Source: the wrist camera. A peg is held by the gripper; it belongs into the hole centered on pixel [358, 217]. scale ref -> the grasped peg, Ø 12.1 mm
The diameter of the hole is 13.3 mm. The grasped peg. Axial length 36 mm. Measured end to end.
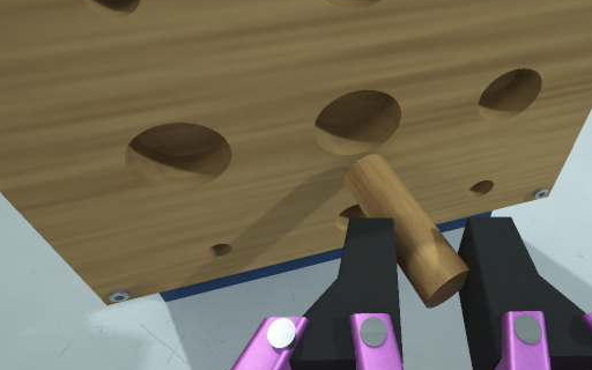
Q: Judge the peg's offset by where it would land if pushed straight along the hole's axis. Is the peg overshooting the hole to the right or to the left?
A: right
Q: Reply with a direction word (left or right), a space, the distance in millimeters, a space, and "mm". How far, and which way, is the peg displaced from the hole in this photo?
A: right 5.4 mm
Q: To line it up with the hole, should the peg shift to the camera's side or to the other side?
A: the other side
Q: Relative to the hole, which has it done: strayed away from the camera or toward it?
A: toward
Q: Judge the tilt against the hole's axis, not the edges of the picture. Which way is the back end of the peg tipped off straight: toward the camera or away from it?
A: The back end is tipped away from the camera.
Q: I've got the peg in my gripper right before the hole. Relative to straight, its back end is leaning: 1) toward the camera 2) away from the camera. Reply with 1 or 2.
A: 2
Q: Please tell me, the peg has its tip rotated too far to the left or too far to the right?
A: Too far to the left.
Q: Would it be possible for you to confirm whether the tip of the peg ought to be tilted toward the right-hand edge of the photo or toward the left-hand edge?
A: It ought to be tilted toward the right-hand edge.
